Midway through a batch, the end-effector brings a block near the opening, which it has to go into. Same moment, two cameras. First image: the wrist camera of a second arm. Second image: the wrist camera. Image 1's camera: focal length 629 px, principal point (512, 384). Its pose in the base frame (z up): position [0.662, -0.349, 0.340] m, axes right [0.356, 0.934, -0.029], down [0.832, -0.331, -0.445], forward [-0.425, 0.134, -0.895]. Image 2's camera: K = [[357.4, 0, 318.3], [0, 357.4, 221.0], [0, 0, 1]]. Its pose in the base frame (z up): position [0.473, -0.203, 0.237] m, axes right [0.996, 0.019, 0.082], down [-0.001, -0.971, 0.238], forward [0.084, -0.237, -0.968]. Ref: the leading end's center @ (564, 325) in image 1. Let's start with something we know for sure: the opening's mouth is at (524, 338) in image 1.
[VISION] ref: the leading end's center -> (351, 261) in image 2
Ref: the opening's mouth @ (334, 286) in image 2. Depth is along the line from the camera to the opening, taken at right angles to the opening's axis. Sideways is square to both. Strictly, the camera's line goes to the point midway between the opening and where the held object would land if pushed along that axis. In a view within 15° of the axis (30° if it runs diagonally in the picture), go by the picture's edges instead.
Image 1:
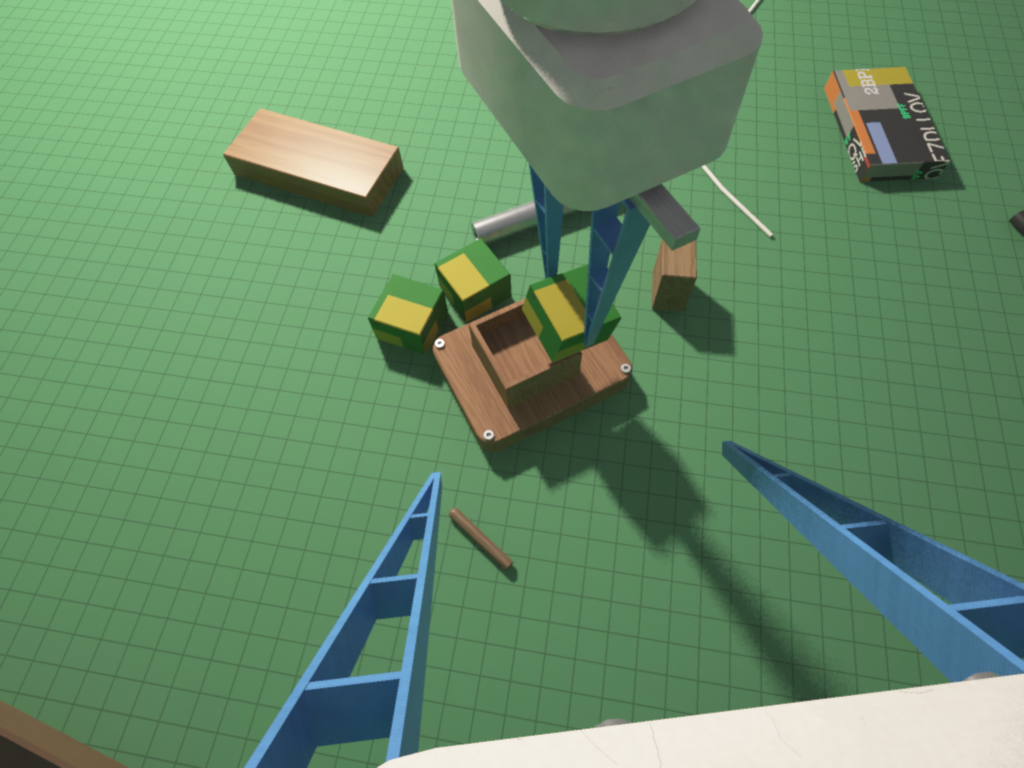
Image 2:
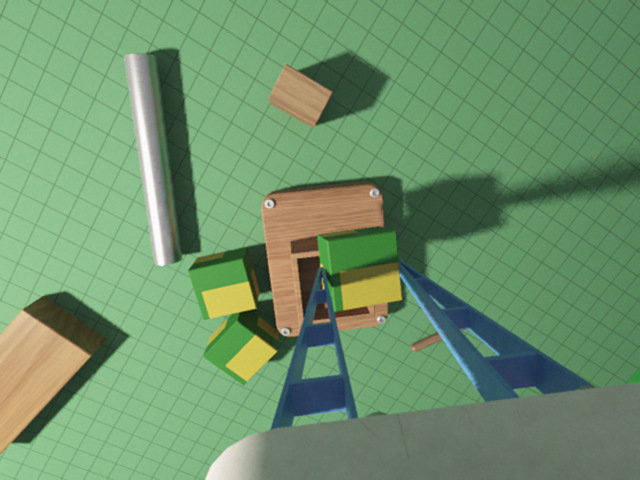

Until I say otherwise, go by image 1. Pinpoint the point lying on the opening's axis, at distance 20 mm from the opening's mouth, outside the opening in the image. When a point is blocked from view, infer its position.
(524, 318)
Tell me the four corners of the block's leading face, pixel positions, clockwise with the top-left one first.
(523, 310), (576, 290), (606, 340), (552, 361)
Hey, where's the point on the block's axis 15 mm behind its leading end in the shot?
(571, 310)
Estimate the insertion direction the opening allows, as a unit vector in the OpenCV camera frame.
[0.03, 0.44, 0.90]
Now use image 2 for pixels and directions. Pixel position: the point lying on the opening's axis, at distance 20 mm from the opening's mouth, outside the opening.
(339, 302)
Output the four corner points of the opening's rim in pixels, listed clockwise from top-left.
(296, 258), (366, 250), (370, 313), (303, 321)
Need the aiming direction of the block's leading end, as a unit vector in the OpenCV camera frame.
[-0.19, -0.08, 0.98]
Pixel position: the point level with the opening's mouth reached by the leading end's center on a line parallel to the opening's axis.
(347, 253)
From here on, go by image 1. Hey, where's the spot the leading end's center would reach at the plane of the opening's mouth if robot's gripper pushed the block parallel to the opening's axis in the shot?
(563, 336)
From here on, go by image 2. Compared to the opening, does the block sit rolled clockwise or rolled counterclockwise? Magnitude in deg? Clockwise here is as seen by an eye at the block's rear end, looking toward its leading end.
0°
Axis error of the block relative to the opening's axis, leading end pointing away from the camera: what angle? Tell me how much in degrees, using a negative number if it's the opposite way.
6
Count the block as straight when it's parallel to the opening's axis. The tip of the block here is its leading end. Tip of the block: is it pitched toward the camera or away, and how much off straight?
Away, 6°
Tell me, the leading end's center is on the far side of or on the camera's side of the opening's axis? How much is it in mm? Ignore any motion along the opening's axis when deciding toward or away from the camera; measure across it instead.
16 mm to the camera's side
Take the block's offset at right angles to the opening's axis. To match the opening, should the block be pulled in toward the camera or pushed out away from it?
Pushed out
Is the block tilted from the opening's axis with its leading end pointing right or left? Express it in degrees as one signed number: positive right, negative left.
-9
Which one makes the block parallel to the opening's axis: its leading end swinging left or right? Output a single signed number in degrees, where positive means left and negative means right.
-9
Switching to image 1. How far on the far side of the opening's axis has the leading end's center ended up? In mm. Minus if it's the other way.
2
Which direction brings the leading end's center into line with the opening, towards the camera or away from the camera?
Towards
